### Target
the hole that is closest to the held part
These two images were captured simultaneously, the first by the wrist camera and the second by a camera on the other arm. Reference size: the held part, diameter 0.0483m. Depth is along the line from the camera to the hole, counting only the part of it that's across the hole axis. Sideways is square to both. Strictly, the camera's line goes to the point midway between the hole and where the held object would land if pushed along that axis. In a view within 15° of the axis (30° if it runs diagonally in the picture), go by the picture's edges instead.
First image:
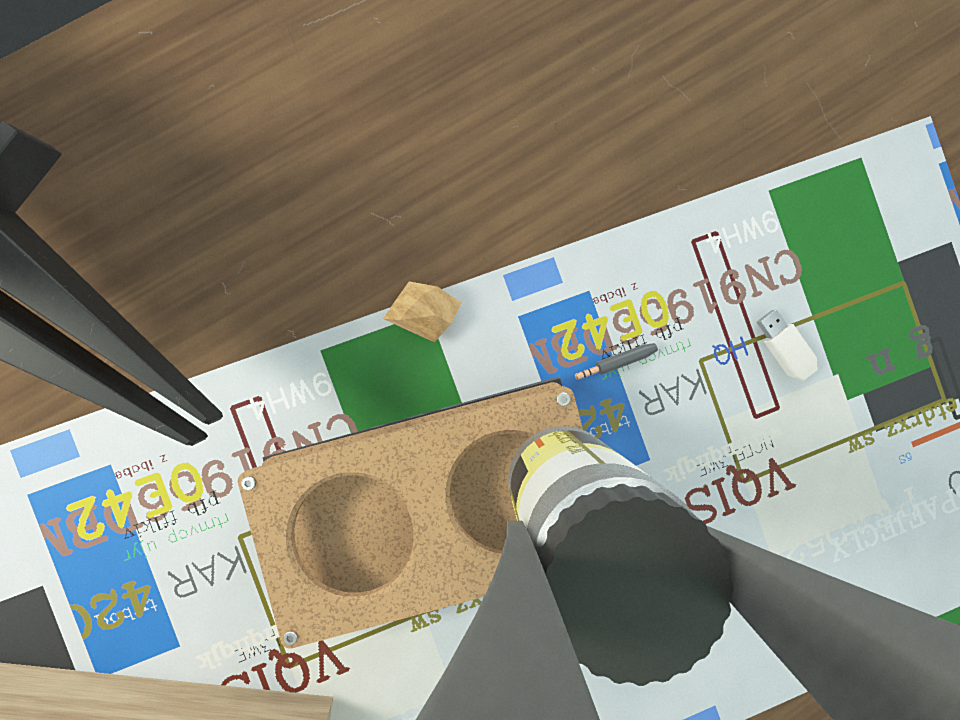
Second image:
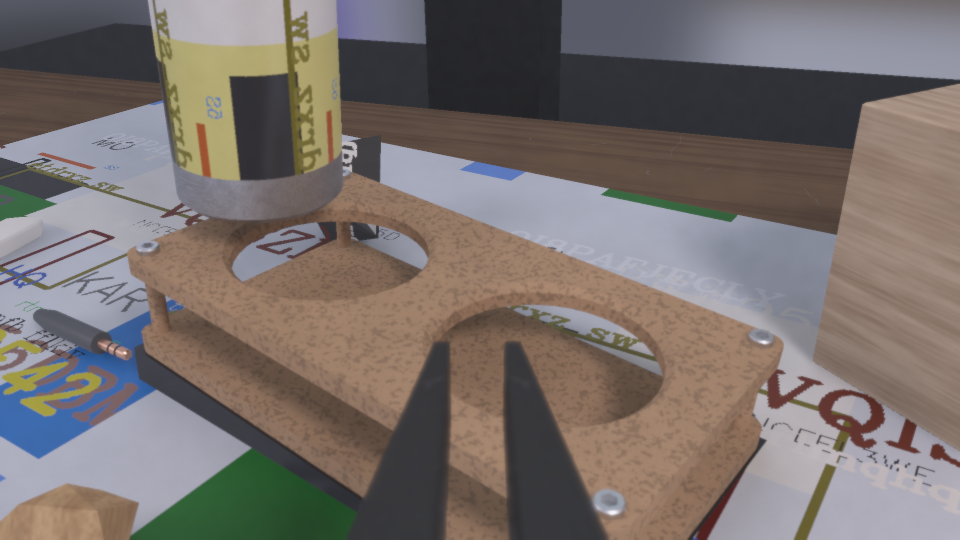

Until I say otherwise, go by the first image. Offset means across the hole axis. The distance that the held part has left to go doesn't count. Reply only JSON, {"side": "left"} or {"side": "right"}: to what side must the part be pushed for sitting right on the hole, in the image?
{"side": "left"}

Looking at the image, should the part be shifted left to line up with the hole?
Yes

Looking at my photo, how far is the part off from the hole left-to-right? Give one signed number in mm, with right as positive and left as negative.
+24 mm
